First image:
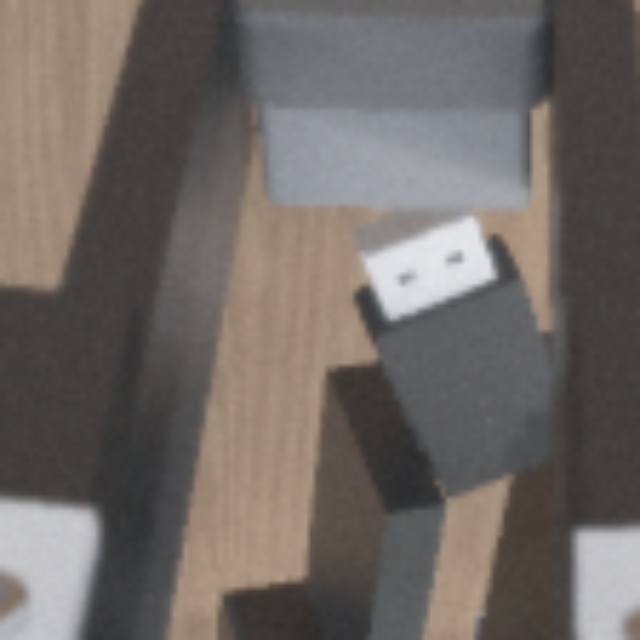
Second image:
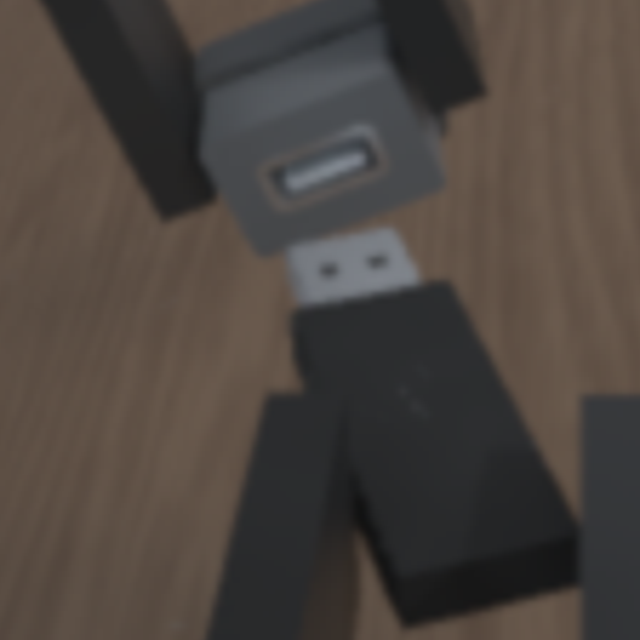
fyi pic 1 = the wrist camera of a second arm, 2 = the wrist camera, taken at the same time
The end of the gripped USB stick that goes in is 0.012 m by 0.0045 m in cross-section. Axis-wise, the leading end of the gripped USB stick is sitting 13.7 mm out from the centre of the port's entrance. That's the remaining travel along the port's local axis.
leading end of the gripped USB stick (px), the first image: [411, 221]
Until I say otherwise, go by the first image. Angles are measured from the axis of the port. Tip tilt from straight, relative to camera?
7° toward the camera.
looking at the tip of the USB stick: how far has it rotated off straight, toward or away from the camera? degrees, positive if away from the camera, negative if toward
-7°
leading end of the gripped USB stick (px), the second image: [340, 252]
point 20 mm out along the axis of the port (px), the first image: [407, 282]
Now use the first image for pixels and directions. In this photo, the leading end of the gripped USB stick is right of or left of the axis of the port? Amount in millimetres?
right, 0.7 mm
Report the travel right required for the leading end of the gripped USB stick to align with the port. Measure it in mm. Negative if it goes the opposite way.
-0.7
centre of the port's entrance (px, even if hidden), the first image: [401, 145]
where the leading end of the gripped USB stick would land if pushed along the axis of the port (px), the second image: [337, 186]
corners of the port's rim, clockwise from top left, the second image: [264, 171], [364, 131], [382, 166], [283, 205]
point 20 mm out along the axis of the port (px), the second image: [327, 266]
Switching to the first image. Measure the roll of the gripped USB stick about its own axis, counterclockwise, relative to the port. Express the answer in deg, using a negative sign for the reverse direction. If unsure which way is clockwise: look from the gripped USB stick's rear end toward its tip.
-21
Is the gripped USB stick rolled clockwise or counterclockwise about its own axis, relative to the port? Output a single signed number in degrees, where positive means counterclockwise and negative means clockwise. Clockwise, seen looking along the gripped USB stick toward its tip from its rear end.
-21
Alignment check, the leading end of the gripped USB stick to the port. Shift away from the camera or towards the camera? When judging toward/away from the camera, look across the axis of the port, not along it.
towards
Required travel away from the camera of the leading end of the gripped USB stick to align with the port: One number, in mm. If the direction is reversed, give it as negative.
-2.8
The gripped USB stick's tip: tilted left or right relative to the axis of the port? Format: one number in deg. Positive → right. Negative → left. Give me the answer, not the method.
-11
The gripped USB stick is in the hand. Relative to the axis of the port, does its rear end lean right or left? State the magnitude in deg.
right, 11°
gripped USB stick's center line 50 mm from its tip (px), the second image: [489, 576]
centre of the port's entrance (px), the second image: [323, 168]
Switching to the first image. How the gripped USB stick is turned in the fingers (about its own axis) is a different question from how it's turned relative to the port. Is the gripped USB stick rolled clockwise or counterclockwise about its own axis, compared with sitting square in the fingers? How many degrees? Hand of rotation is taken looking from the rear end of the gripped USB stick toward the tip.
clockwise, 1°
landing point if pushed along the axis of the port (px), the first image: [407, 125]
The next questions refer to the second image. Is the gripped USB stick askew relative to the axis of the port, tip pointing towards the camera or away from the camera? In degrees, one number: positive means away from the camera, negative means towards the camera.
-3
